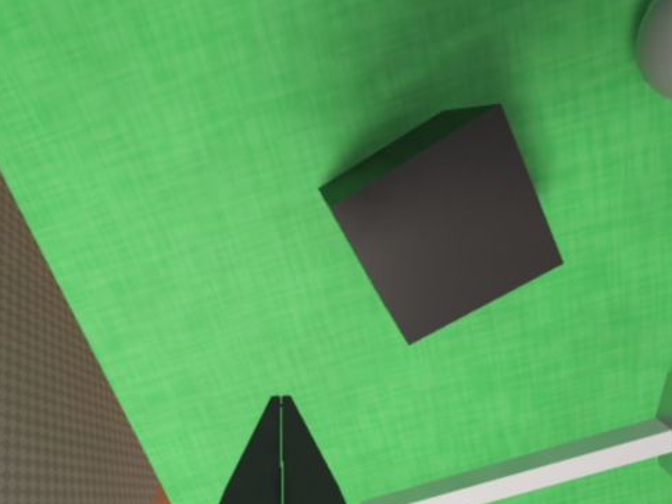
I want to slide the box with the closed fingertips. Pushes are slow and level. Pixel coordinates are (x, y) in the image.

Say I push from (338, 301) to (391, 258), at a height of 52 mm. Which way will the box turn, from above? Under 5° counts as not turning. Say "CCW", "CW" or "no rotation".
no rotation
